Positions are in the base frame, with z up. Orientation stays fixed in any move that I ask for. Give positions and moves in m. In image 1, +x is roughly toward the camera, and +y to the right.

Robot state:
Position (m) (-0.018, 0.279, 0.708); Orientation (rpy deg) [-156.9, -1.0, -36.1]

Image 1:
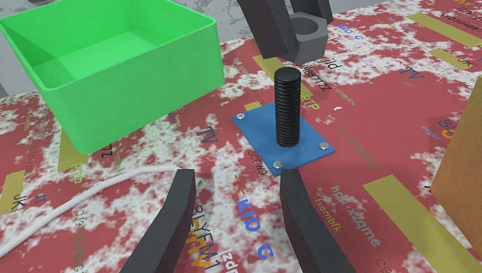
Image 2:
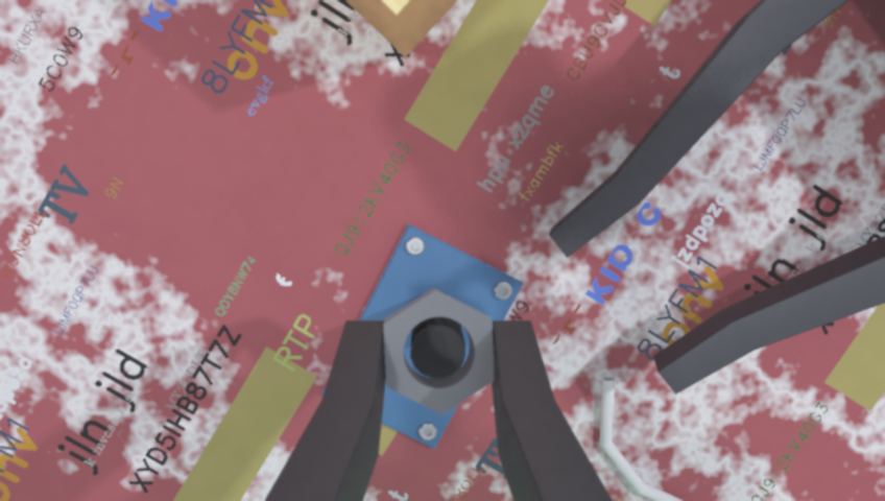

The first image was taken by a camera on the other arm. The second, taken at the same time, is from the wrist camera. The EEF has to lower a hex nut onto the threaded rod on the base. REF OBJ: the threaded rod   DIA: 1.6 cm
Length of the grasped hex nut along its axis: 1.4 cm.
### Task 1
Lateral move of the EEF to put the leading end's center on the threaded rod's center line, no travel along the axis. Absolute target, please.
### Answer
(-0.021, 0.273, 0.708)
